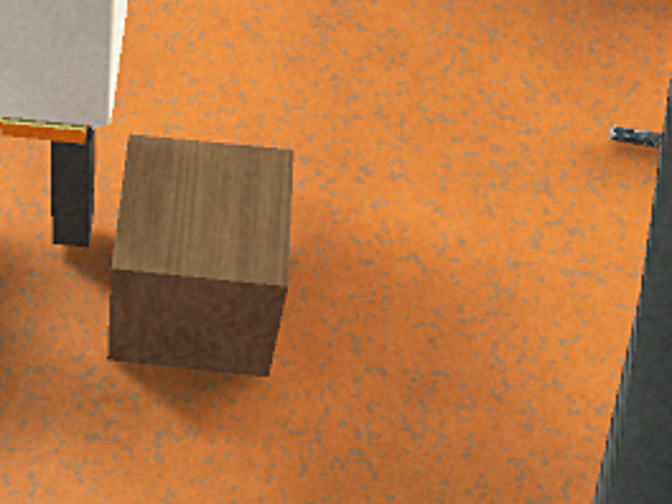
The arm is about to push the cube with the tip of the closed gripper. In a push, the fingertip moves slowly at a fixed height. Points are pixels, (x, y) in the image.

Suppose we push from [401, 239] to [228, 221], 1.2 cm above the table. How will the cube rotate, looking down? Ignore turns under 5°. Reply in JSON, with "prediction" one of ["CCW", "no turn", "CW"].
{"prediction": "CCW"}
